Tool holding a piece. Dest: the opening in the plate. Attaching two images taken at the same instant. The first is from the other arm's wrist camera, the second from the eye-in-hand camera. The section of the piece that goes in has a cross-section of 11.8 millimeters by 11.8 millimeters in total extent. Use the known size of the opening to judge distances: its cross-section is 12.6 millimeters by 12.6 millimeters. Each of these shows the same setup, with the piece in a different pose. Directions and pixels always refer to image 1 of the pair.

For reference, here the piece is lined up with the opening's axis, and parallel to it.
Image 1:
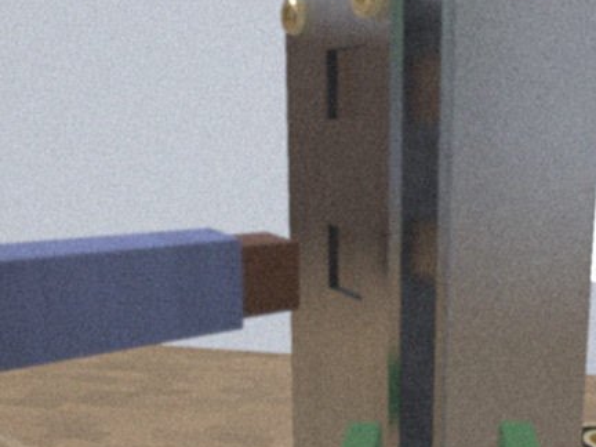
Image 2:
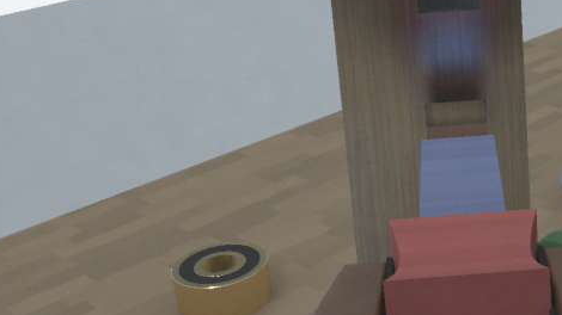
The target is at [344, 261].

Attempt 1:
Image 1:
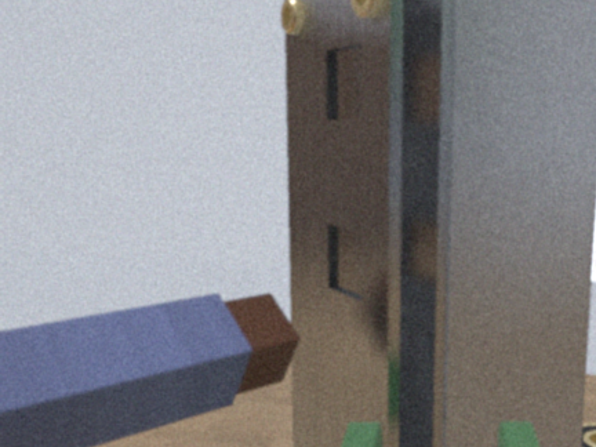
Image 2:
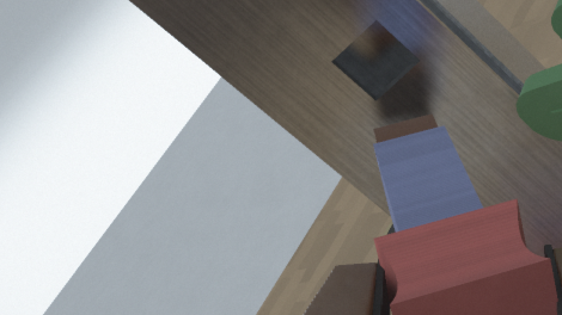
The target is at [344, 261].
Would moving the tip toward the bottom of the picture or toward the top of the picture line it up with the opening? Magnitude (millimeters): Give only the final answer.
12 mm up

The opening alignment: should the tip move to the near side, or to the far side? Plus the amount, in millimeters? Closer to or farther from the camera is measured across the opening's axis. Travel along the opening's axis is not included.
9 mm to the near side
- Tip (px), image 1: [278, 336]

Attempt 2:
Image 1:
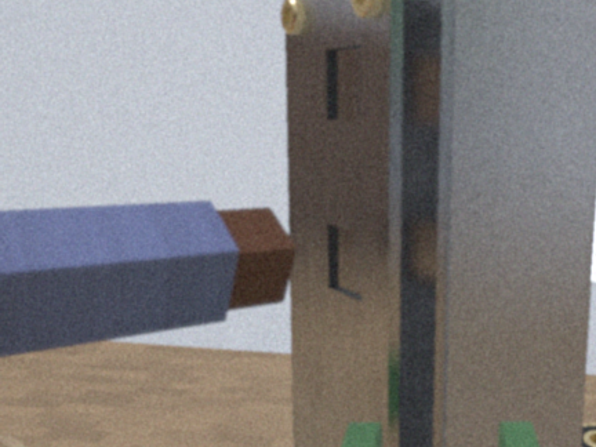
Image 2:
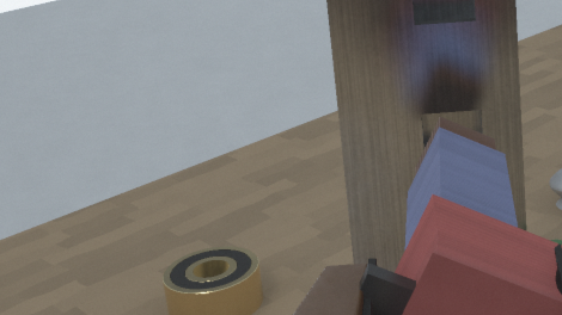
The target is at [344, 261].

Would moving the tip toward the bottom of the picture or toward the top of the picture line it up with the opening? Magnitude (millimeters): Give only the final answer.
3 mm down

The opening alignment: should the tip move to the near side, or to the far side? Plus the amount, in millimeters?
1 mm to the far side
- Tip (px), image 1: [278, 254]
